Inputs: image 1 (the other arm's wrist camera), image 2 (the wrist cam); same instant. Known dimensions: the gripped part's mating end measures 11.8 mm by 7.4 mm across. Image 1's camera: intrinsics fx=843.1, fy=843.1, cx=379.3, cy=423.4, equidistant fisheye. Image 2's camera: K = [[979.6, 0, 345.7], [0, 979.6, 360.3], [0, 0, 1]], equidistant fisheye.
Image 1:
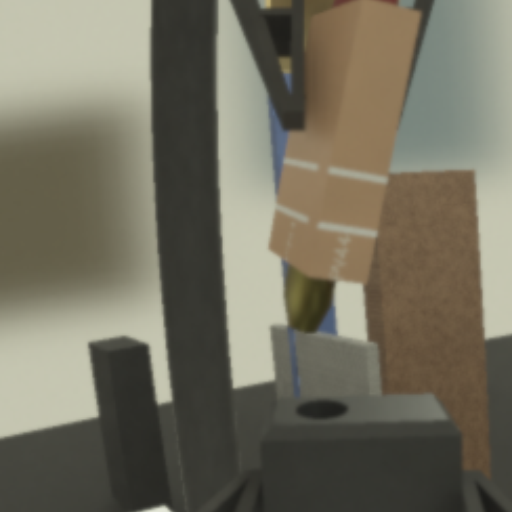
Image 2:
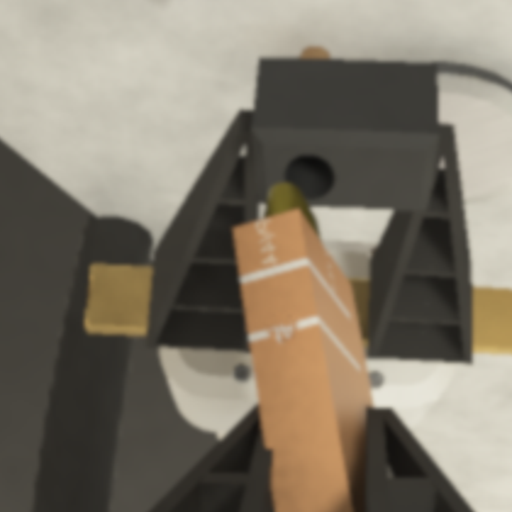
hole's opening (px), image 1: (322, 409)
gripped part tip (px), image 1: (302, 328)
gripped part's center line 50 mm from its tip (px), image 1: (362, 14)
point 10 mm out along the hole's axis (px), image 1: (320, 342)
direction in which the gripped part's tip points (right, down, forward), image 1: [-0.19, 0.94, 0.29]
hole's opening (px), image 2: (309, 177)
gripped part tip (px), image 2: (285, 195)
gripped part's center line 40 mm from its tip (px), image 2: (333, 468)
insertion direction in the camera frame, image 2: [0.03, -0.91, 0.41]
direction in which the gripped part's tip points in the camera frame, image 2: [-0.17, -0.92, 0.35]
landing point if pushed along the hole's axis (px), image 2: (290, 135)
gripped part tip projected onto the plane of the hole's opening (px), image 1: (304, 394)

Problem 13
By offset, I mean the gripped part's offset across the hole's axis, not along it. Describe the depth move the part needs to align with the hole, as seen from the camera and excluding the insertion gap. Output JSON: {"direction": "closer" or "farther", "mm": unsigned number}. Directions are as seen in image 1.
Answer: {"direction": "closer", "mm": 10.8}

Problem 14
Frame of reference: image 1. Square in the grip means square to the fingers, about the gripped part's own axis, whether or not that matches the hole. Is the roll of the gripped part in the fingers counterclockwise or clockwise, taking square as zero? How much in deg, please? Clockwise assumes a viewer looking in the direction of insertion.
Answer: counterclockwise, 16°

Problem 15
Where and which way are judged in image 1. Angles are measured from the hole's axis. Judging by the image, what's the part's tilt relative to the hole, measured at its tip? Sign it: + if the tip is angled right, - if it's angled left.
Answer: -11°

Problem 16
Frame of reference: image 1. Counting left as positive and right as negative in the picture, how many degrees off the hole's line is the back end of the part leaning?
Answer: -11°

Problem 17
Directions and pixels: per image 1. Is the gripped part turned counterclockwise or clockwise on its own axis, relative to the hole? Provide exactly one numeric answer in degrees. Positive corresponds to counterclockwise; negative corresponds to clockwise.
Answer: 17

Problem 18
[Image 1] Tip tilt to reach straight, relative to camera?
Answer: 4° toward the camera.
